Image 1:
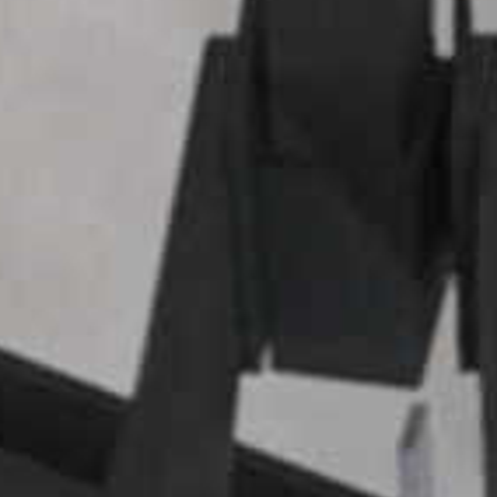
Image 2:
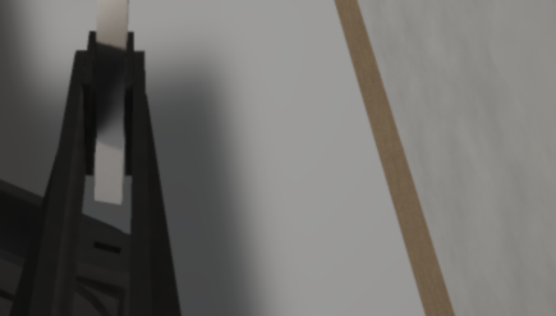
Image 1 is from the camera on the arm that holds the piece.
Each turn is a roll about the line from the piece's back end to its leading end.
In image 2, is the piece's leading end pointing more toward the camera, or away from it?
Toward

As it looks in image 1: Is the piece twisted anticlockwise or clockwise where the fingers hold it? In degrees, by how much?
11° clockwise
